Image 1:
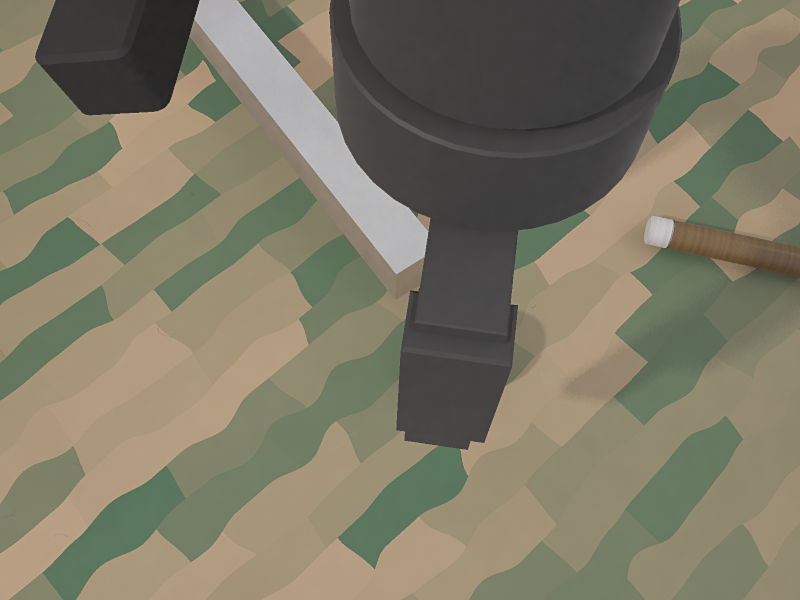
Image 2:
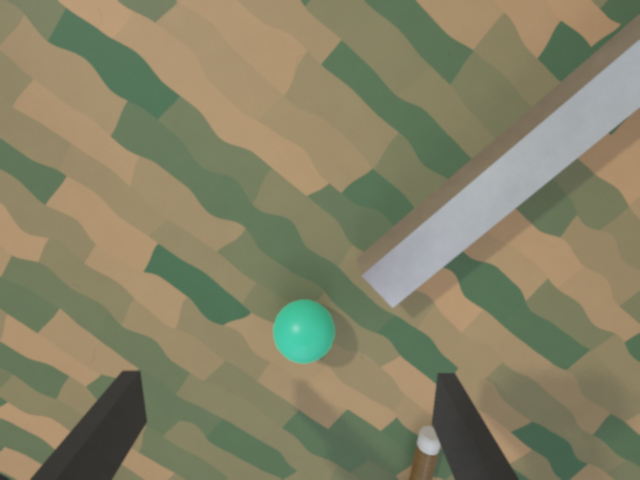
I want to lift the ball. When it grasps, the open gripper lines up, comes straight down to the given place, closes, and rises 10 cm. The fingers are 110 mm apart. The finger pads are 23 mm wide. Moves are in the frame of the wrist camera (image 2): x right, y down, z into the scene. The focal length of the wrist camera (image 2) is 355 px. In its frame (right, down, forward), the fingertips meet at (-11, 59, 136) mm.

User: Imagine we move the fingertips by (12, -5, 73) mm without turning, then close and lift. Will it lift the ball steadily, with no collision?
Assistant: Yes

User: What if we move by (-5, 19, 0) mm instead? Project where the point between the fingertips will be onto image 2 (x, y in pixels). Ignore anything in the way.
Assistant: (276, 446)

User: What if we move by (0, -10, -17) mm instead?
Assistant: (286, 387)

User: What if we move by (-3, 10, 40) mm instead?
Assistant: (290, 379)

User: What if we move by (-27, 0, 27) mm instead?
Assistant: (236, 369)

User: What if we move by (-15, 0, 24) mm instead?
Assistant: (261, 372)

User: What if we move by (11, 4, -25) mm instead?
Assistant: (320, 442)

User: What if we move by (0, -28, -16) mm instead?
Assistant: (286, 333)
